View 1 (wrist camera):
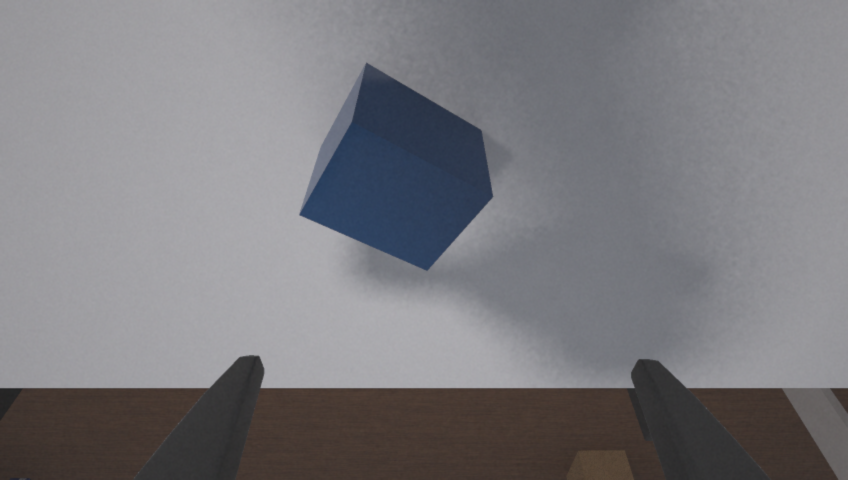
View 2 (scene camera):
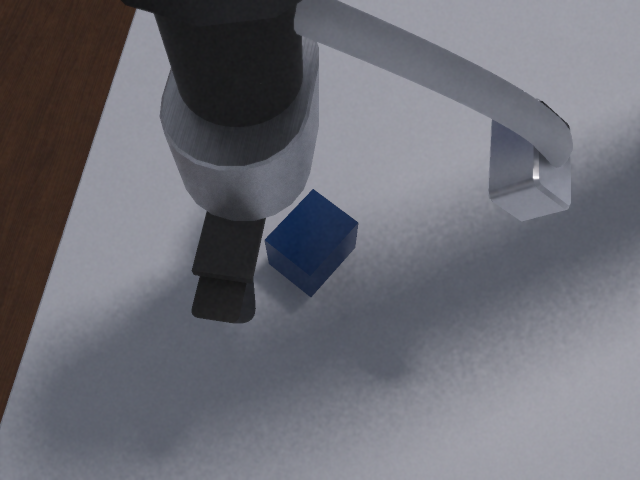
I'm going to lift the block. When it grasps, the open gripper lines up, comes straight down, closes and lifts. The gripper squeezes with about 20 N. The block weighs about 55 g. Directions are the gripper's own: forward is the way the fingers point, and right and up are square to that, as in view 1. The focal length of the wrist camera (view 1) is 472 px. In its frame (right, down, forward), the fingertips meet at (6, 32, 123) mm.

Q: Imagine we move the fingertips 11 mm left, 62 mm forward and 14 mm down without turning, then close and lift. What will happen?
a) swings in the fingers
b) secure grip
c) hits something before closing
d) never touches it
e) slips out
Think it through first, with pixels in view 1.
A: Open fingertips: (283, 242) and (540, 245)
Their height above the table: 15 mm
Way in: clear.
Between the pads: nothing. They close 5 mm to the side of it.
Answer: d

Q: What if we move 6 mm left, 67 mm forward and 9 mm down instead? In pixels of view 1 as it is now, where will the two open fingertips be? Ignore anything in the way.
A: (297, 224) and (553, 227)

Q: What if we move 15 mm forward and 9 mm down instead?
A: (281, 336) and (608, 340)
